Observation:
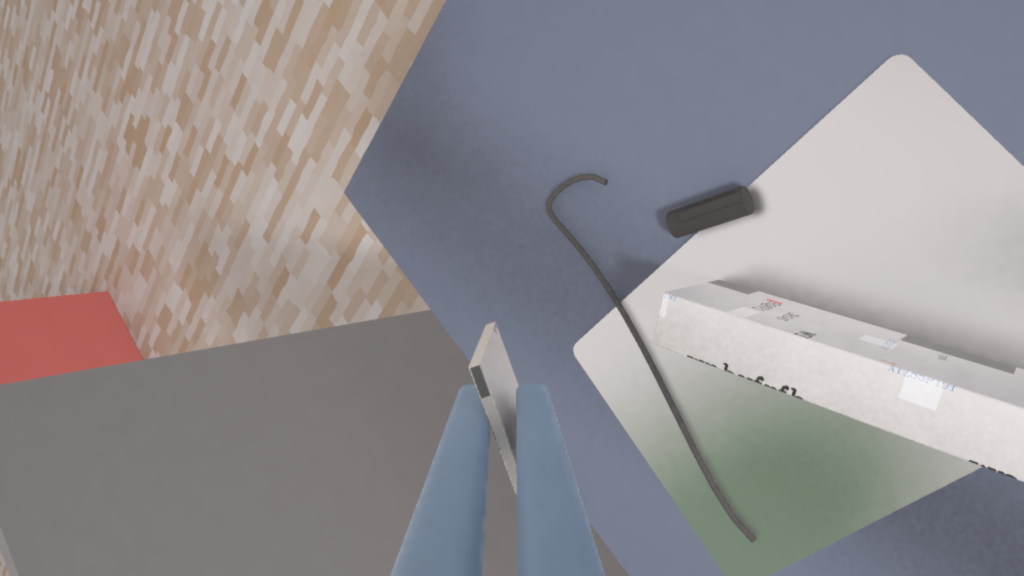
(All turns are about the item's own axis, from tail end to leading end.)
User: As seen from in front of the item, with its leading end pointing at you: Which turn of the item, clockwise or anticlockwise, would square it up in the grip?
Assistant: anticlockwise
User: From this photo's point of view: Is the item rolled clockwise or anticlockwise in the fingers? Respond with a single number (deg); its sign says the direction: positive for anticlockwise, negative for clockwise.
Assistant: 19
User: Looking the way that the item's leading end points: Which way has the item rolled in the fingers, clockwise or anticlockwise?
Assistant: anticlockwise
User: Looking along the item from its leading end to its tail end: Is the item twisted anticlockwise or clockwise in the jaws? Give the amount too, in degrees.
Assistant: 19 degrees clockwise
